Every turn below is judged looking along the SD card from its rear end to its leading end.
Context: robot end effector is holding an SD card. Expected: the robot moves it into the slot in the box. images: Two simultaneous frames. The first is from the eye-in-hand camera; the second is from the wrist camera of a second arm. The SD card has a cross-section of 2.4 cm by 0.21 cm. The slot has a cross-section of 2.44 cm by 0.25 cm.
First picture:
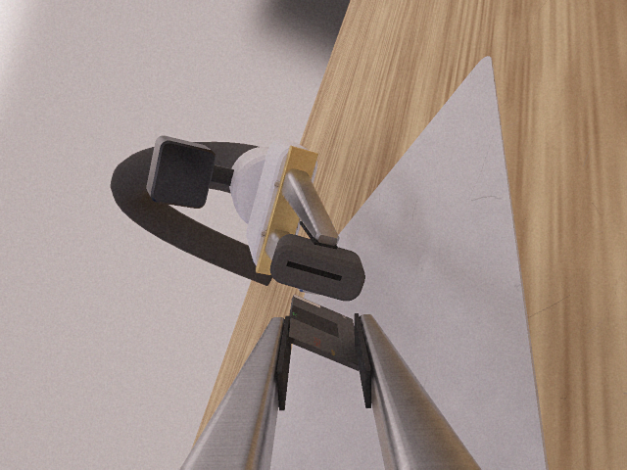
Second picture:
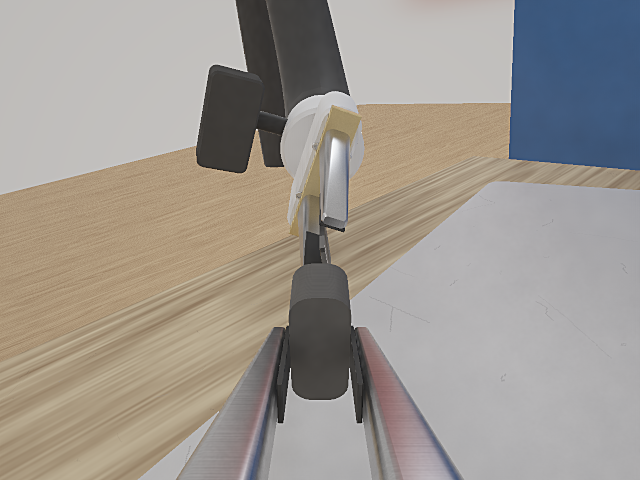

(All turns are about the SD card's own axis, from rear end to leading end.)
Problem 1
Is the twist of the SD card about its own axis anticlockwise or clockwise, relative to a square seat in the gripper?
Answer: clockwise
